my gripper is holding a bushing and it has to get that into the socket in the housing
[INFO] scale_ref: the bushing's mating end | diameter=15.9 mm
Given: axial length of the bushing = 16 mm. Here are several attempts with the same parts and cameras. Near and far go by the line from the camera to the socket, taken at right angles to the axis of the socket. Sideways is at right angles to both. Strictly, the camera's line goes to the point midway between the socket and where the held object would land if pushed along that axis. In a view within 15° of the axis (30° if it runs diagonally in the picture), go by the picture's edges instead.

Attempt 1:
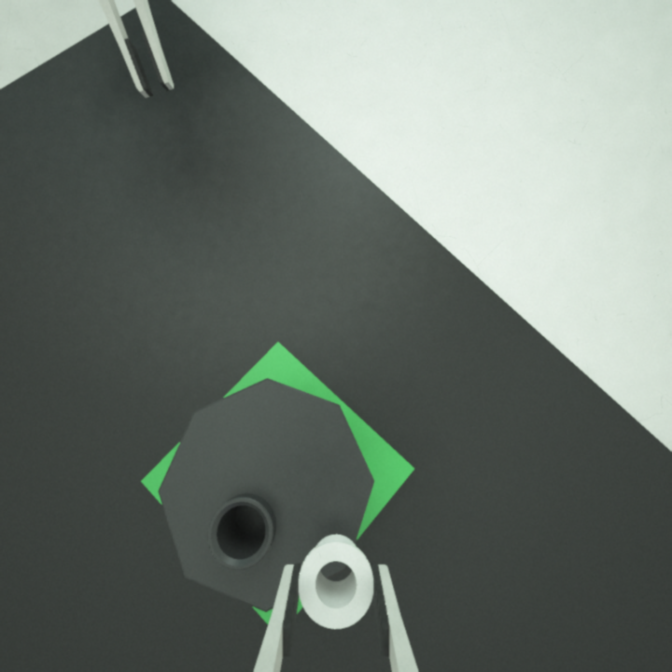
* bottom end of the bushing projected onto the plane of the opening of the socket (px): x=336, y=556

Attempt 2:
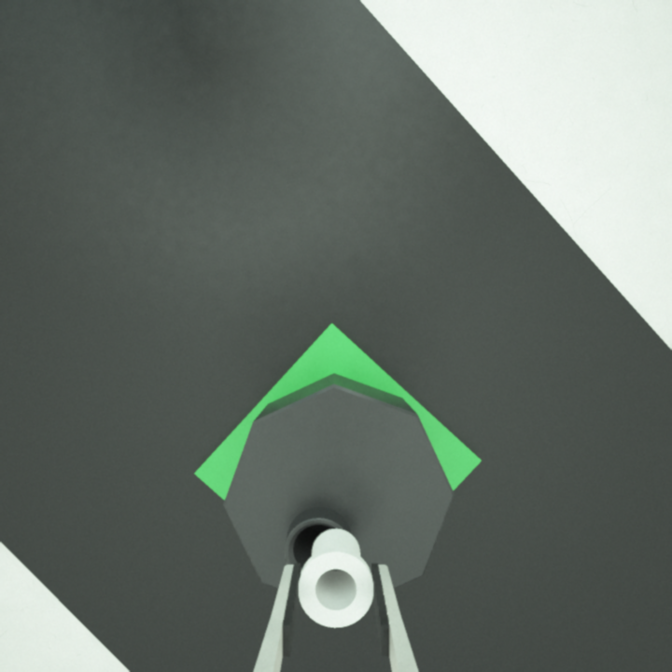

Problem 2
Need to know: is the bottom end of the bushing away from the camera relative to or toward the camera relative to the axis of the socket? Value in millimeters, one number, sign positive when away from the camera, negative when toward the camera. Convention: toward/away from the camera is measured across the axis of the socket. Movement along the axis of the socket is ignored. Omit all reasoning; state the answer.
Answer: 0
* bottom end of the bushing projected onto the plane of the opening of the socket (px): x=336, y=551

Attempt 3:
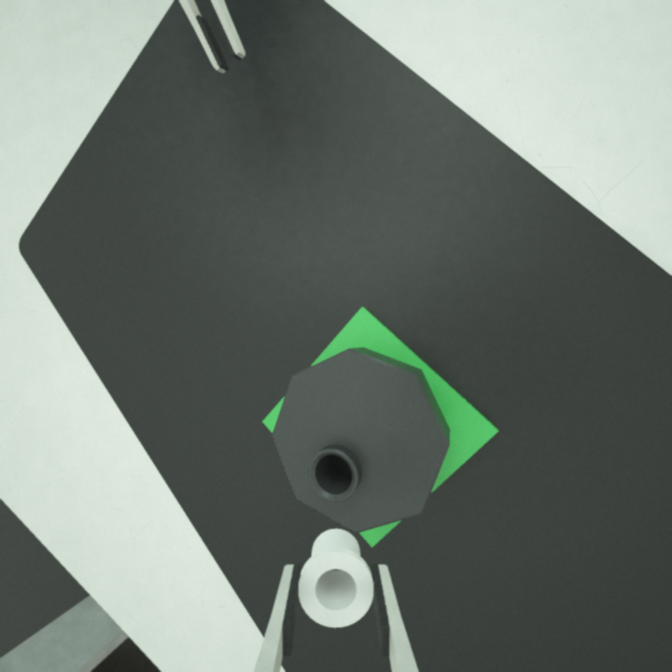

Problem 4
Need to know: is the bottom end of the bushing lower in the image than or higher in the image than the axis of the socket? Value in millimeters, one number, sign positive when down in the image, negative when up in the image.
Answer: +12
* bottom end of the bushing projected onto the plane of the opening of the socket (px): x=359, y=508

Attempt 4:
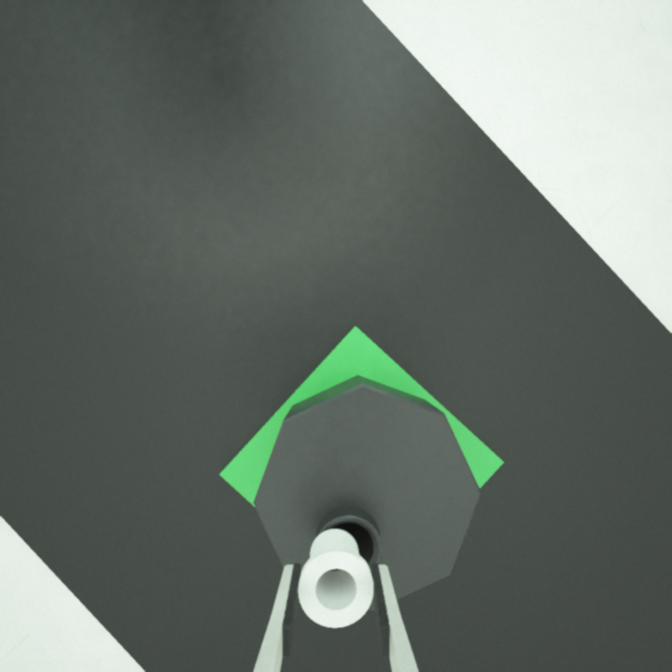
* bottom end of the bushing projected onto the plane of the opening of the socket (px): x=334, y=550

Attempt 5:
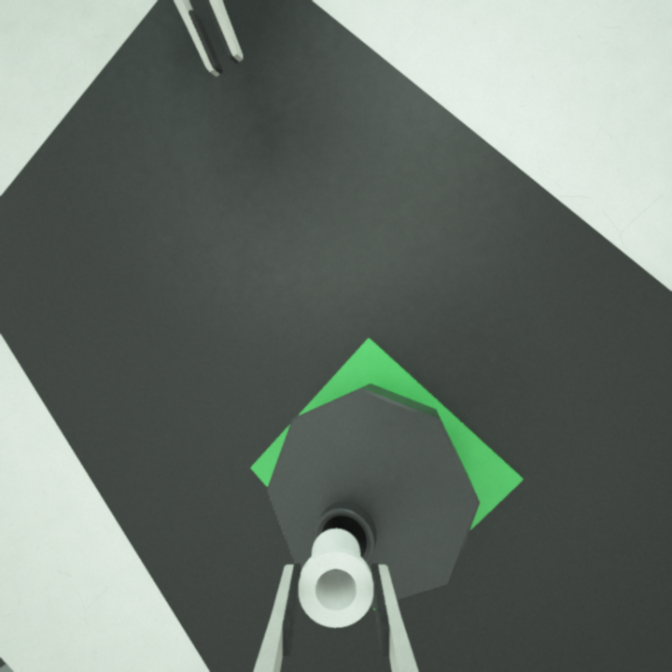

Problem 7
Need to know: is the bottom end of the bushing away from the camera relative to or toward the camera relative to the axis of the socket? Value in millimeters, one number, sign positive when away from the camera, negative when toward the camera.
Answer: -2
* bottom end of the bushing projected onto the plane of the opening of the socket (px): x=343, y=536

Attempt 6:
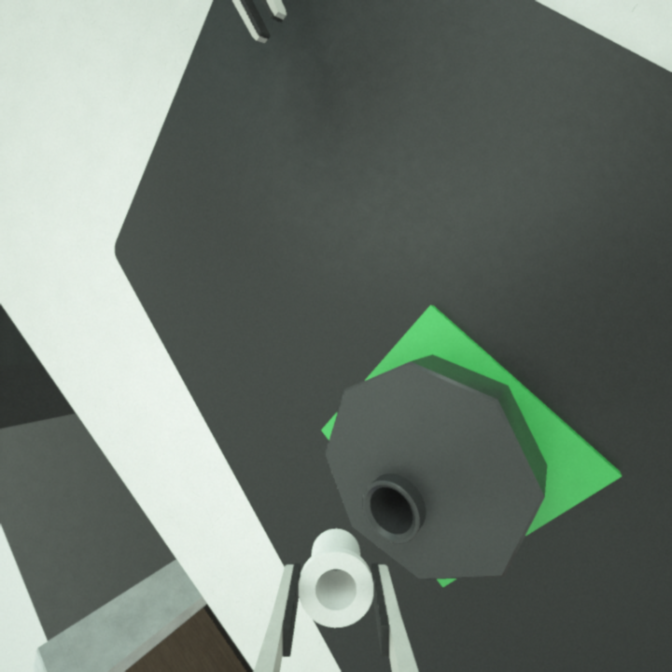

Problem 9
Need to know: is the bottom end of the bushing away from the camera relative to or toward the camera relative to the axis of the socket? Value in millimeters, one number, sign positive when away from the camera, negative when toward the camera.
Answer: +11
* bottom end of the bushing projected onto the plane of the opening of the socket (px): x=365, y=521

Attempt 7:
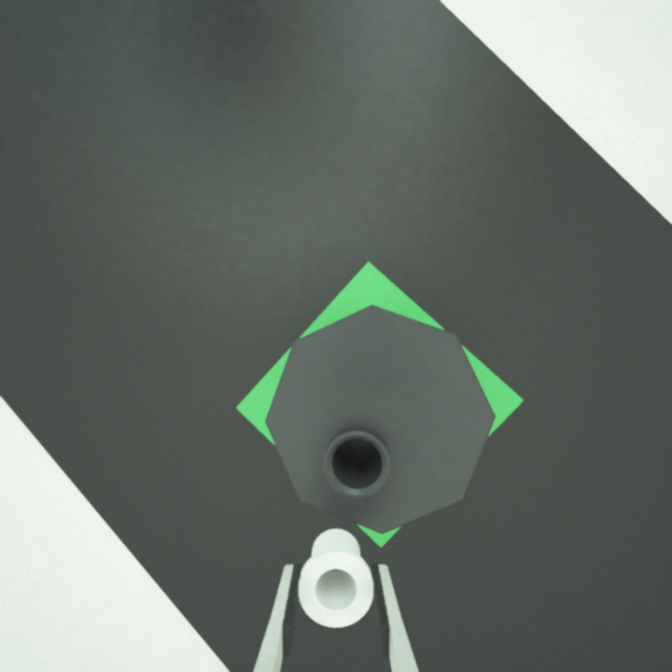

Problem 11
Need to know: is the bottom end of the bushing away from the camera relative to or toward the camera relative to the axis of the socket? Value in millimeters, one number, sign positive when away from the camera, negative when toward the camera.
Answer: +29
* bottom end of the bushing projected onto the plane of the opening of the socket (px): x=336, y=549

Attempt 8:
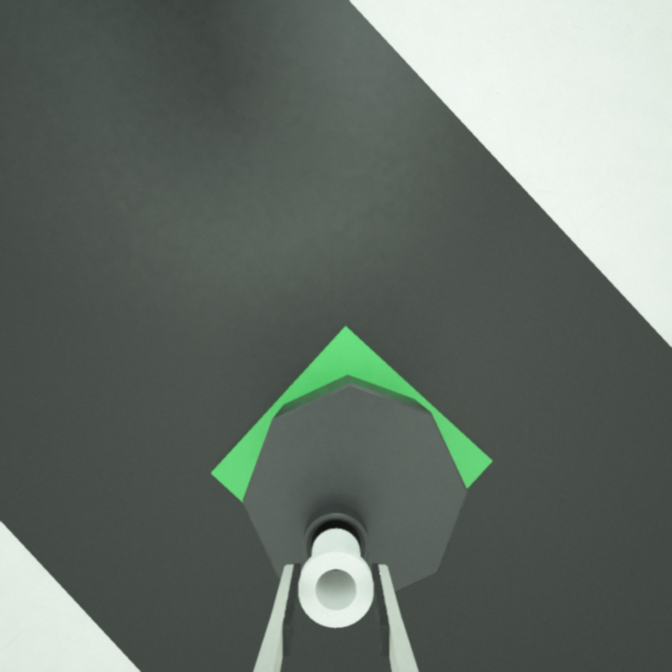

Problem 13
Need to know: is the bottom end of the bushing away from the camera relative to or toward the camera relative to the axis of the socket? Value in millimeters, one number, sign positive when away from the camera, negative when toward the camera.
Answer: 0
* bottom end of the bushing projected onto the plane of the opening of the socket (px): x=336, y=547
